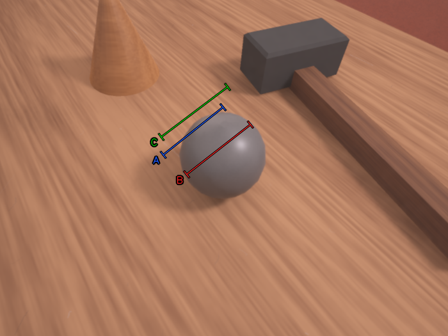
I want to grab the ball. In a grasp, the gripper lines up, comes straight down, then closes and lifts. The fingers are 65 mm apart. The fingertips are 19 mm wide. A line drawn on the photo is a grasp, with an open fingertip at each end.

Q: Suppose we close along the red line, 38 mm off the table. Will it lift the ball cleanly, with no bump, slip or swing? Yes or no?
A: Yes
